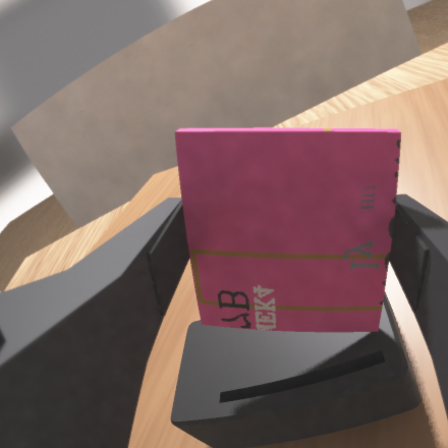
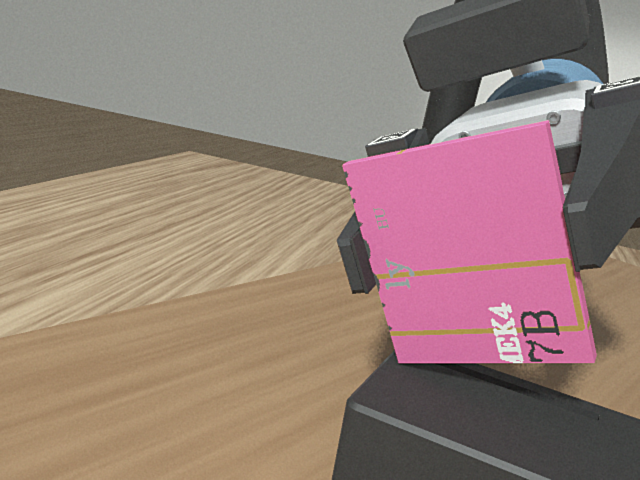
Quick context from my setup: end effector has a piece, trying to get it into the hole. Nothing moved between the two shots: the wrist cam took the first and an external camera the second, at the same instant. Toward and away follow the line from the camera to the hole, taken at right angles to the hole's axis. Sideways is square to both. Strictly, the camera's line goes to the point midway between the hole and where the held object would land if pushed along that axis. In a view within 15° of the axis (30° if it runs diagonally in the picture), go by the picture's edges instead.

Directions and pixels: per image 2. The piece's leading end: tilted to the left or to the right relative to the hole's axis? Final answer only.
Right
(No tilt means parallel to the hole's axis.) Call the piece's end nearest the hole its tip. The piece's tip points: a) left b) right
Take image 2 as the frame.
b
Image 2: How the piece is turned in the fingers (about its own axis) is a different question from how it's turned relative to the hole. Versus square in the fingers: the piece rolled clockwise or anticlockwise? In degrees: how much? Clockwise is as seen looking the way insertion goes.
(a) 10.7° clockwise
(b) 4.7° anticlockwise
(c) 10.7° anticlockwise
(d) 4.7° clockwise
d
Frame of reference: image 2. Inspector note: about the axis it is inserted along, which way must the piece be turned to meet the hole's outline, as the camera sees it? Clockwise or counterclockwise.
counterclockwise
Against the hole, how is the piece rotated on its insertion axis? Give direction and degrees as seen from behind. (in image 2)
Clockwise 4.7°
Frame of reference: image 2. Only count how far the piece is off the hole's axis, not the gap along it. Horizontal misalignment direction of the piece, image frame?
left
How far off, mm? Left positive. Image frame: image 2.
4.6 mm
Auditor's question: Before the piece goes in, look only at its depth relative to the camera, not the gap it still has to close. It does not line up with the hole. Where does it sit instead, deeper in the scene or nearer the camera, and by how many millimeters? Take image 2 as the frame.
Nearer the camera, 13.4 mm
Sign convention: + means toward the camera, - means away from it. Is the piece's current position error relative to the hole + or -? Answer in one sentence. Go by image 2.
The error is +.
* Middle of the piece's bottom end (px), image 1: (288, 327)
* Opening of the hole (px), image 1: (296, 381)
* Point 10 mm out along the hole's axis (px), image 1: (283, 368)
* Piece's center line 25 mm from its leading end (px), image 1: (287, 265)
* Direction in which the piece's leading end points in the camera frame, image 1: [0.02, 0.96, 0.27]
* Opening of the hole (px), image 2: (500, 383)
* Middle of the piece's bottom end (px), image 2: (490, 360)
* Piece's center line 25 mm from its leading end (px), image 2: (470, 280)
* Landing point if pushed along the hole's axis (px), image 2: (480, 397)
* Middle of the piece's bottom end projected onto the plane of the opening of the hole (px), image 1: (303, 346)
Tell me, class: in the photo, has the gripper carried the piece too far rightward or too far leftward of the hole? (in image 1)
It has carried it too far rightward.
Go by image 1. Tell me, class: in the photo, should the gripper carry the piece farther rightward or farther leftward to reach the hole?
It should carry it farther leftward.
